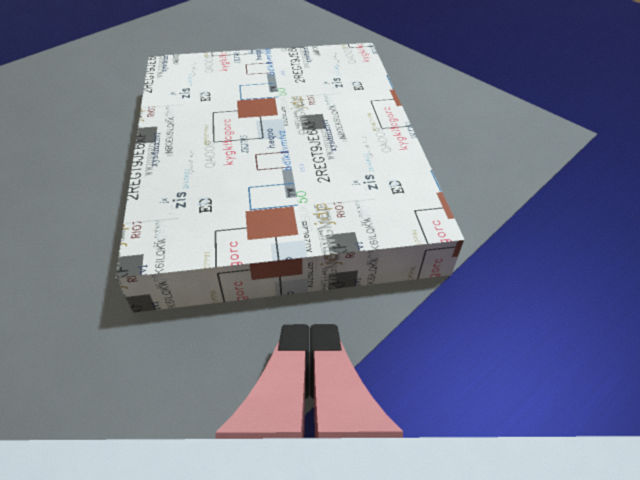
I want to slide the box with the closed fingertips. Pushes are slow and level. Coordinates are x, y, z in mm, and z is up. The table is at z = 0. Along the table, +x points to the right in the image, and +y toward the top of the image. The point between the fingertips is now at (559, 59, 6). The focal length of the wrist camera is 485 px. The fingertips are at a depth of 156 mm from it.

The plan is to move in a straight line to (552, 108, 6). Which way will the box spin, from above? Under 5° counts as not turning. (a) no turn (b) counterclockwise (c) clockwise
a
